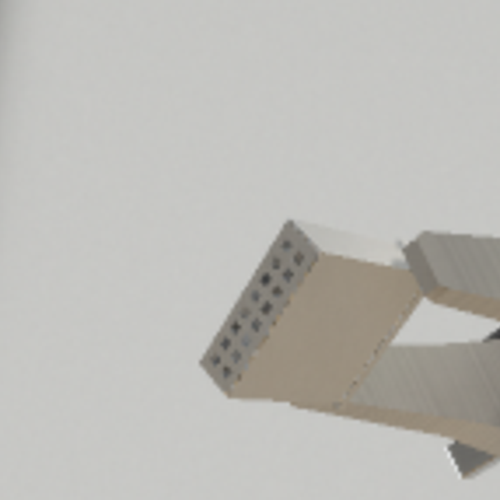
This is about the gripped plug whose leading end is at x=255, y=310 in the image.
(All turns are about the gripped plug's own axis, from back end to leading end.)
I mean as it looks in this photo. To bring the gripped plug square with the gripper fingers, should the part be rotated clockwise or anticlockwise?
clockwise
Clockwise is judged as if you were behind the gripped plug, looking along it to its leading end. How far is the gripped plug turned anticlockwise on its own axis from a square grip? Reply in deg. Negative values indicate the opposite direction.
-19
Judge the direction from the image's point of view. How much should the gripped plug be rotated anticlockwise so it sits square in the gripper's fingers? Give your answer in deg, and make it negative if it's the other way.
-19
